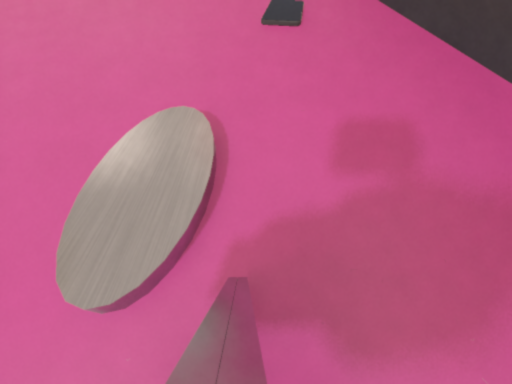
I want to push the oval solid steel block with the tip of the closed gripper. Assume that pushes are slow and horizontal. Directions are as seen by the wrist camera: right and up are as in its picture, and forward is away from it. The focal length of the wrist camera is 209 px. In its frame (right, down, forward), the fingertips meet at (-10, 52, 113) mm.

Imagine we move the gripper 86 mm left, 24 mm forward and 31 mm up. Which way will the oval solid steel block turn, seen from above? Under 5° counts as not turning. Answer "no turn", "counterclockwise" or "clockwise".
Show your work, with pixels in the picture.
The push goes from (238, 288) to (110, 223).
In the picture, it goes mostly left.
The center of mass is at (154, 178).
The push's line passes below the center of mass.
Pushing left, below the center of mass, turns it clockwise.
Answer: clockwise
